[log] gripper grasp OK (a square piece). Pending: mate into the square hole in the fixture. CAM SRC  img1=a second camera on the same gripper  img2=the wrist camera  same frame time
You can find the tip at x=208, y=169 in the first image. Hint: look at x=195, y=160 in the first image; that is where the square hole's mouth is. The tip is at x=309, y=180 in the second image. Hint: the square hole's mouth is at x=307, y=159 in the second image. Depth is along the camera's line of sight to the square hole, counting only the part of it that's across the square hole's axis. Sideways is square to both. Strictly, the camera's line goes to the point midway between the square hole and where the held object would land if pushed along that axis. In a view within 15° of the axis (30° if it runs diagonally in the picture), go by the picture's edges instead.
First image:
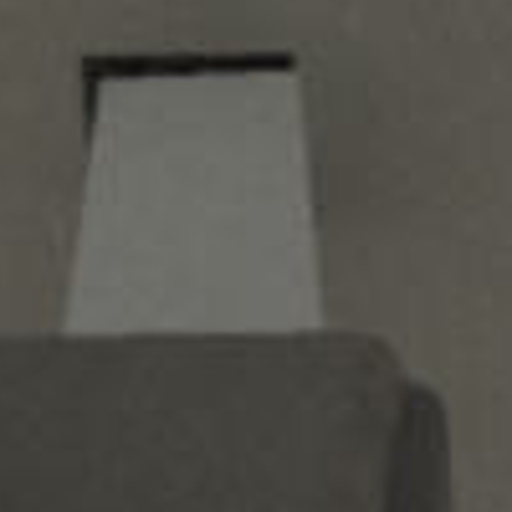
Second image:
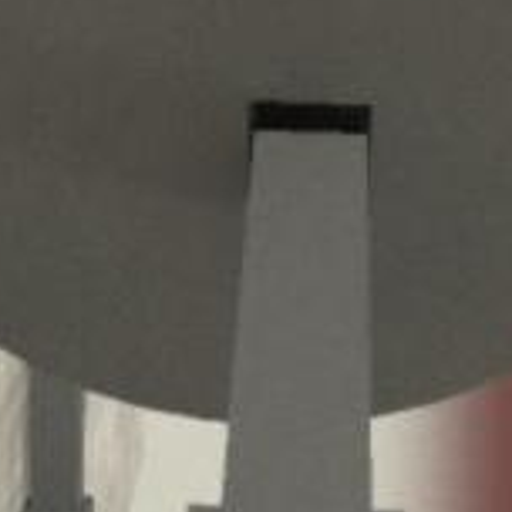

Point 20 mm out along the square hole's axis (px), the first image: x=158, y=253
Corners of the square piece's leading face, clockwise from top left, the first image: x=101, y=80, x=298, y=70, x=311, y=255, x=121, y=266
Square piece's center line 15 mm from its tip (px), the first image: x=207, y=239
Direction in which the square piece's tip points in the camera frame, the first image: [-0.13, -0.45, 0.88]
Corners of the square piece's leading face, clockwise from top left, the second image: x=254, y=131, x=366, y=134, x=361, y=228, x=253, y=224
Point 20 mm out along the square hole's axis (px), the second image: x=305, y=234
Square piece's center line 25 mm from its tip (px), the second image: x=304, y=300
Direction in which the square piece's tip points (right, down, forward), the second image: [0.03, -0.58, 0.81]
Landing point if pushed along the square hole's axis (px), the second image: x=309, y=169
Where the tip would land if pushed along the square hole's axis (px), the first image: x=213, y=156

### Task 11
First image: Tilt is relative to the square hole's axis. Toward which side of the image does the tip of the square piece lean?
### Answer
Left
